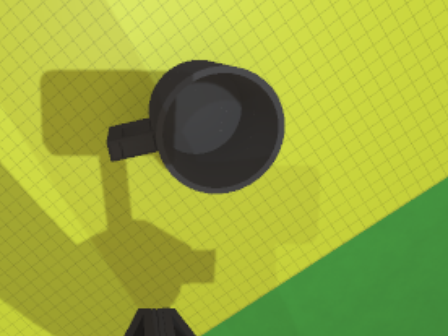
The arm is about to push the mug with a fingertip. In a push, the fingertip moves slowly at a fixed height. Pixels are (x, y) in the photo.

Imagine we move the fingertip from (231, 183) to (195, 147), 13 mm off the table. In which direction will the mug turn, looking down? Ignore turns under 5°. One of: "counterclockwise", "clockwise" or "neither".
clockwise
